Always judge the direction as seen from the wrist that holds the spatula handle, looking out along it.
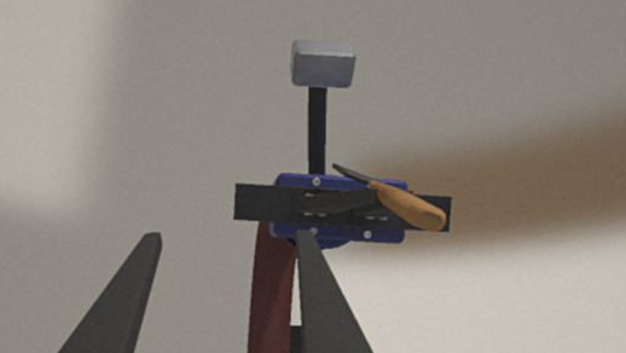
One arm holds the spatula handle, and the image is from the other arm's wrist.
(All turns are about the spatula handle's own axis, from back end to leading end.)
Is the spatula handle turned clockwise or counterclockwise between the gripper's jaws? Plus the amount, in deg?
17° counterclockwise
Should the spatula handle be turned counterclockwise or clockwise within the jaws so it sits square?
Clockwise
